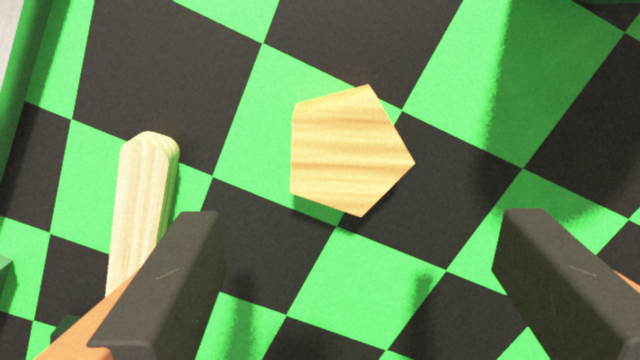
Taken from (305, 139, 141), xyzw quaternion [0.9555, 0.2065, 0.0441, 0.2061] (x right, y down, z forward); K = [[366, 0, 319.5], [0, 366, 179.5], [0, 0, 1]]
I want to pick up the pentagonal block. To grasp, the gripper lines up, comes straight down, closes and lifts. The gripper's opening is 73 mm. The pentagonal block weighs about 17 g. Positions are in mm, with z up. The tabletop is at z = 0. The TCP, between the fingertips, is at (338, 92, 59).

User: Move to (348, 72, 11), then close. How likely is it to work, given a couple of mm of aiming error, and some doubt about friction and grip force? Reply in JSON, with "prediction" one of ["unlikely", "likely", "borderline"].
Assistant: {"prediction": "unlikely"}

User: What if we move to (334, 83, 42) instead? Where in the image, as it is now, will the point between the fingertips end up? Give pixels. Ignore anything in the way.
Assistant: (329, 232)

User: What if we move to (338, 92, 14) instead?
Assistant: (348, 175)

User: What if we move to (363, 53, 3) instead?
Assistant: (357, 257)

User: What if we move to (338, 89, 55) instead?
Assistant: (352, 244)

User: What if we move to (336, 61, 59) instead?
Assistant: (307, 320)

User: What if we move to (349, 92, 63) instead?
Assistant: (398, 266)
